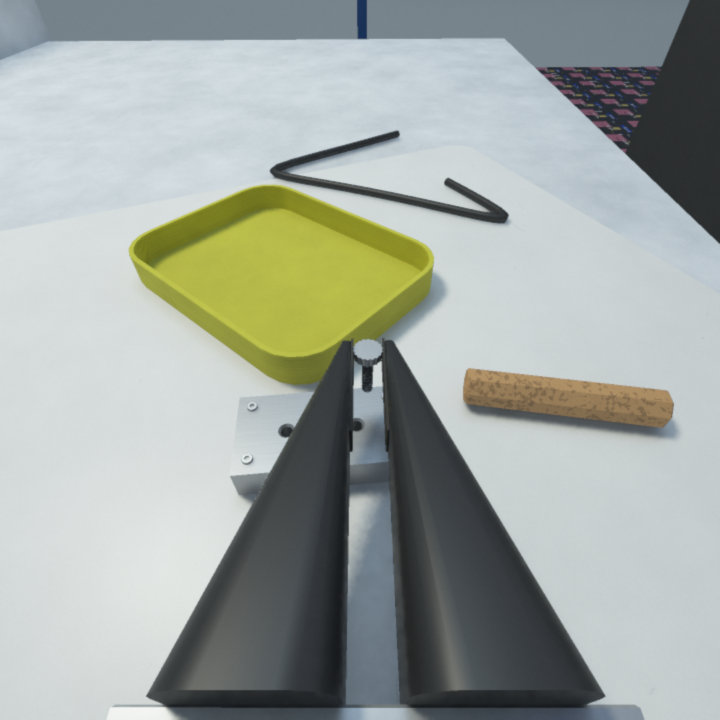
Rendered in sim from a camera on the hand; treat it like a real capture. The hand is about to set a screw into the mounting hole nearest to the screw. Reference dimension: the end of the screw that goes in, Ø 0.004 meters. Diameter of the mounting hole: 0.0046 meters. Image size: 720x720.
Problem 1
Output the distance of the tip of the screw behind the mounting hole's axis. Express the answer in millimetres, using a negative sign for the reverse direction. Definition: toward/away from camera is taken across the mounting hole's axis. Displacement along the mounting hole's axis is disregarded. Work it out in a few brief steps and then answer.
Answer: Leading end at [367, 388], mounting hole at [356, 424]
Gap along the axis ≈ 12.7 mm
Pushed straight in, it lands at [367, 410]
Its miss has a component of 14.5 px away from the viewer
Scale that way ≈ 2.18 px/mm
Offset = 14.5 / 2.18 = 6.7 mm
=> 6.7
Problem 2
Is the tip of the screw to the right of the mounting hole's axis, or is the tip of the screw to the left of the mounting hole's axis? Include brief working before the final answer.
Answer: Leading end at [367, 388], mounting hole at [356, 424]
Gap along the axis ≈ 12.7 mm
Pushed straight in, it lands at [367, 410]
Its miss has a component of 10.6 px to the right
Scale that way ≈ 2.68 px/mm
Offset = 10.6 / 2.68 = 4.0 mm
=> Right
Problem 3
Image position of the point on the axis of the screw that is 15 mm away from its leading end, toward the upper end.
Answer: [367, 359]
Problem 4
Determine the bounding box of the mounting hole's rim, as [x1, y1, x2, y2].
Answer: [350, 419, 362, 429]
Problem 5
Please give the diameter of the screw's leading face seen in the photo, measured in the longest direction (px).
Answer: 11 px
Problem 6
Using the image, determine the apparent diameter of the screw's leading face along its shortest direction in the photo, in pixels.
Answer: 9 px
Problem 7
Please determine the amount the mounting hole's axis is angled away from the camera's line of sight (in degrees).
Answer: 35 degrees
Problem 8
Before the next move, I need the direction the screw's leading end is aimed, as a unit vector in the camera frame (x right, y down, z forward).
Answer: [0.00, 0.69, 0.72]
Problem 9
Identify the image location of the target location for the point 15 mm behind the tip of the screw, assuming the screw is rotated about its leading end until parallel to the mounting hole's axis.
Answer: [367, 359]
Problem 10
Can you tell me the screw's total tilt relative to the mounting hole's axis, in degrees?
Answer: 1 degree
